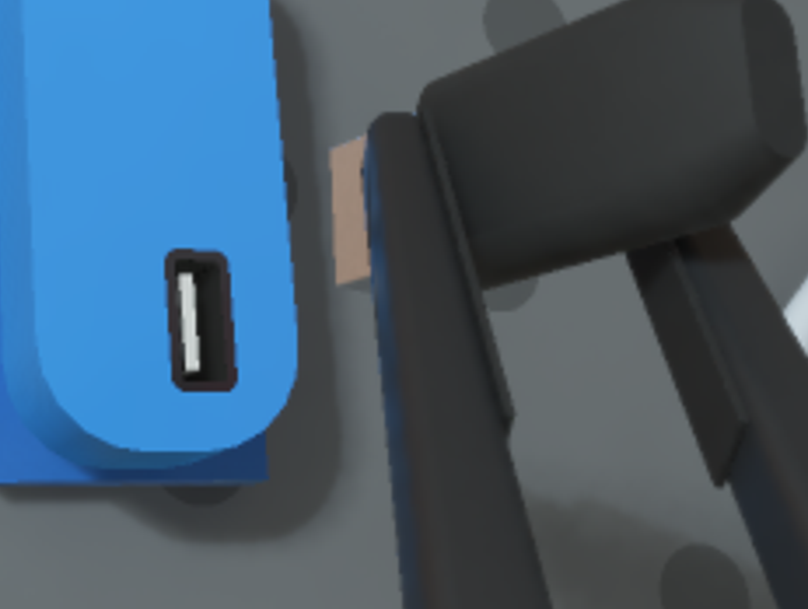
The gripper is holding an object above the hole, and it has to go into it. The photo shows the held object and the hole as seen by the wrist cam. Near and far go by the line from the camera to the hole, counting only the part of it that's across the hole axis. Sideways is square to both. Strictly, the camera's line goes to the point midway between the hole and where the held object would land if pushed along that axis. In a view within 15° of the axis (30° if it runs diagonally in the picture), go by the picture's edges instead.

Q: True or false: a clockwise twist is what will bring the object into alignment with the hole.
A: False

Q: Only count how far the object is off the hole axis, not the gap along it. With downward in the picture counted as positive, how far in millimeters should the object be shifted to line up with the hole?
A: +1 mm

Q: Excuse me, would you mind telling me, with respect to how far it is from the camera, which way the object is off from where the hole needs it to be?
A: Too far from the camera

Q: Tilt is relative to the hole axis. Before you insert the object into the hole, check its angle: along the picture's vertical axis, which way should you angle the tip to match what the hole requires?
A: Down

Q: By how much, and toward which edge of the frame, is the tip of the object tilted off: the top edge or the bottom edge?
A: 8° toward the top edge

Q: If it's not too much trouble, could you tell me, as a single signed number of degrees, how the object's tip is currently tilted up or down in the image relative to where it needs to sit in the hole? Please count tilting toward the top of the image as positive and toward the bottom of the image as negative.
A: +8°

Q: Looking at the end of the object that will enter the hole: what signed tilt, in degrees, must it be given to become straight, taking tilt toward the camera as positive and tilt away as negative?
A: -14°

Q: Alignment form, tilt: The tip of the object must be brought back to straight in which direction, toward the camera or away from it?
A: The tip must be brought back 14° away from the camera.
